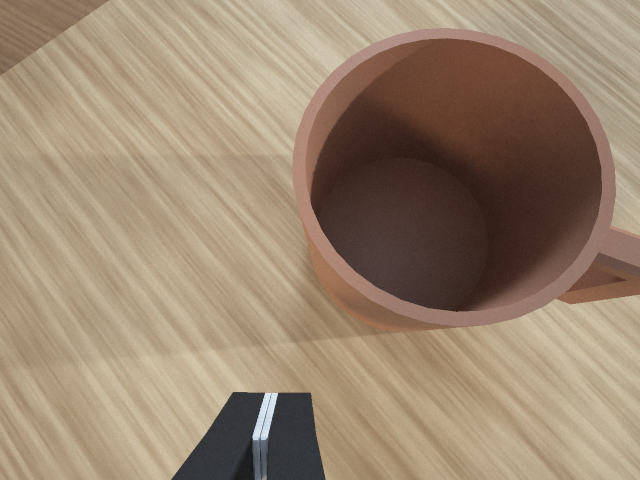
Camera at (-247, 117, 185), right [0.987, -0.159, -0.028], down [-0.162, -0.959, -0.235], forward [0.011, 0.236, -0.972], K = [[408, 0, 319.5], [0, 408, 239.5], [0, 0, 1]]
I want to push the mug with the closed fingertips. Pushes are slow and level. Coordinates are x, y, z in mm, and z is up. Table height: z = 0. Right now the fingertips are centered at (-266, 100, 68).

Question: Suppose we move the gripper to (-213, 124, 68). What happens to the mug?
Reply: It slides, and turns counterclockwise by about 20° (seen from above).

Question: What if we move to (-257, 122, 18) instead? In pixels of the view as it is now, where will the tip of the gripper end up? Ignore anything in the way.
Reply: (305, 330)

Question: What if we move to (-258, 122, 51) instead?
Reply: (295, 329)

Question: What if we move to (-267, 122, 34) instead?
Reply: (276, 334)
